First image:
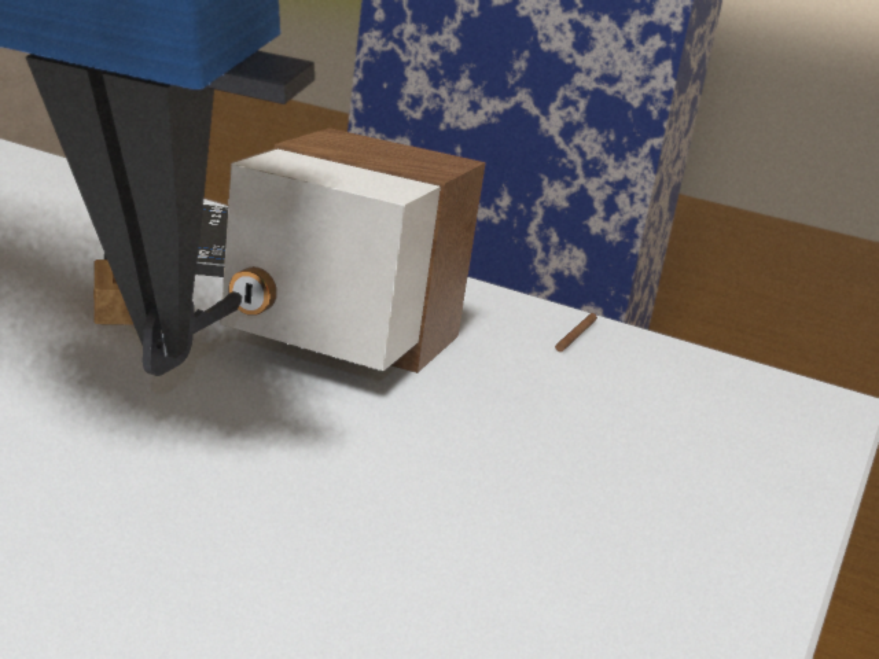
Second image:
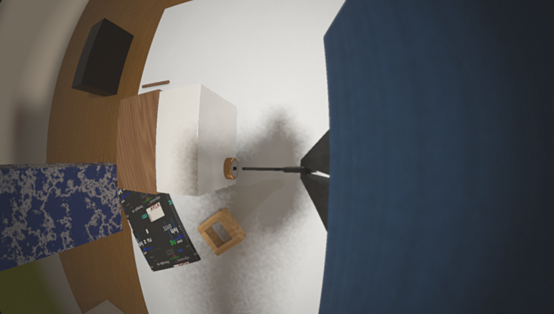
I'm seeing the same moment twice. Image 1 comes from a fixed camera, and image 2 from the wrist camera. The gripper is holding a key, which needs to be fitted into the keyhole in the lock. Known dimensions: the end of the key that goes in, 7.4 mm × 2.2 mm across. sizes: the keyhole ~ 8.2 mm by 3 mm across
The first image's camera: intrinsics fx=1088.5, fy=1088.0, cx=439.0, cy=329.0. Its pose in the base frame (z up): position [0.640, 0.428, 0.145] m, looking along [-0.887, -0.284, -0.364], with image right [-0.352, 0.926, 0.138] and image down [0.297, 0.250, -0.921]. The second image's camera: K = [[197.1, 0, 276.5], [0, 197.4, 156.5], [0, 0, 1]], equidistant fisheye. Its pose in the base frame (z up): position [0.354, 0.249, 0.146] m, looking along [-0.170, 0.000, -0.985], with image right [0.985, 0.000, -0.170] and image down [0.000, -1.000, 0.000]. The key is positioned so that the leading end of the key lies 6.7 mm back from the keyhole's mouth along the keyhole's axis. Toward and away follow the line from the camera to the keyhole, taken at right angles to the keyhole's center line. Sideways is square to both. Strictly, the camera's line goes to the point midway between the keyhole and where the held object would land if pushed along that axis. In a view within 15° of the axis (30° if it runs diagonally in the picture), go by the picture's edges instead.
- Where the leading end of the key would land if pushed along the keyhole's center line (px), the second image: [234, 168]
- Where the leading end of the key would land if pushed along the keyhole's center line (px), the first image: [248, 293]
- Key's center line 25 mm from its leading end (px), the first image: [203, 317]
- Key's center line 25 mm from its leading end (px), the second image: [273, 169]
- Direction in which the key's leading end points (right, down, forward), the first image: [0.35, -0.30, 0.89]

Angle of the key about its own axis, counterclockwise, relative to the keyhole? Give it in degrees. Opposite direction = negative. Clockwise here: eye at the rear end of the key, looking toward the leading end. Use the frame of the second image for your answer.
0
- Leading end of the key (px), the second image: [242, 168]
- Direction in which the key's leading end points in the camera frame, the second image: [-0.99, 0.00, 0.17]
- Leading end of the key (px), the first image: [239, 298]
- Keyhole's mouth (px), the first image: [248, 293]
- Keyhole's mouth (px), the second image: [234, 168]
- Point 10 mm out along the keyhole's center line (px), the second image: [246, 168]
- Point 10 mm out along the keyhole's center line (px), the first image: [234, 300]
